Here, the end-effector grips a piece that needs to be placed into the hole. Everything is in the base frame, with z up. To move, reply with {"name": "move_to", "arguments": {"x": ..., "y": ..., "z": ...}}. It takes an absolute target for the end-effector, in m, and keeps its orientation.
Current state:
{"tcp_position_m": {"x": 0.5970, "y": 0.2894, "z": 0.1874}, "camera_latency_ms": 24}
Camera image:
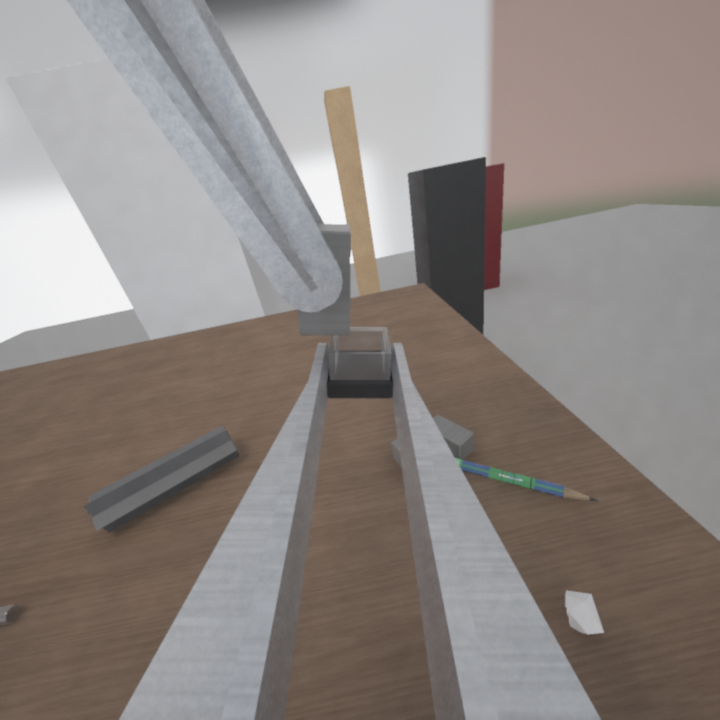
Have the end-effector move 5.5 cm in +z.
{"name": "move_to", "arguments": {"x": 0.5970, "y": 0.2894, "z": 0.2424}}
